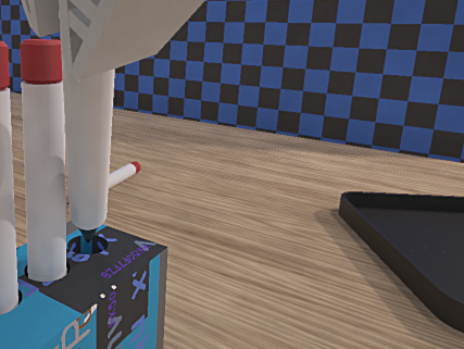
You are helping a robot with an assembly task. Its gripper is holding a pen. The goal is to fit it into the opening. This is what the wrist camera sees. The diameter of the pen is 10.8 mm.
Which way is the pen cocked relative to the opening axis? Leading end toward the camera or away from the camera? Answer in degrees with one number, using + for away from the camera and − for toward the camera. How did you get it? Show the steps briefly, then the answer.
If it were straight, the pen would be seen about 62° from end-on
It's seen about 30° from end-on
Its tail end leans 62 - 30 = 32° toward the camera, so its leading end points away from the camera
=> 32
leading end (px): (88, 241)
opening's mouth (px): (88, 244)
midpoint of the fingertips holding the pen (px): (91, 39)
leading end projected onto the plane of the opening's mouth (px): (88, 242)
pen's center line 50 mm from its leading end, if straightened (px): (88, 84)
